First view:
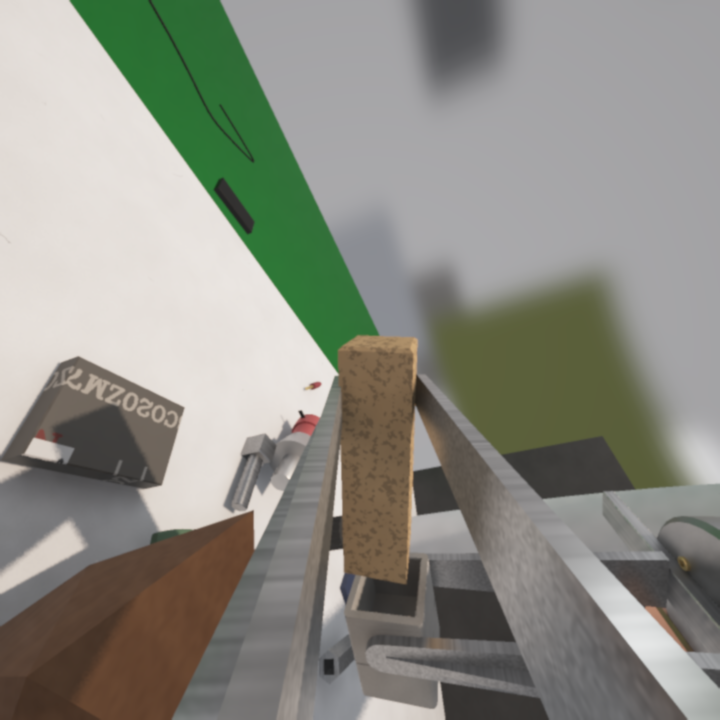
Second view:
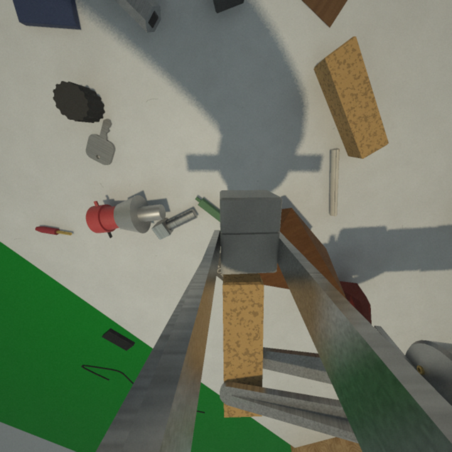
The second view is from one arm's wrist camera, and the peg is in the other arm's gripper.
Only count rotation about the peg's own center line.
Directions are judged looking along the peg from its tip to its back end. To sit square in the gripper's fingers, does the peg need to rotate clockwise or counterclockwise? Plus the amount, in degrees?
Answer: 14° clockwise
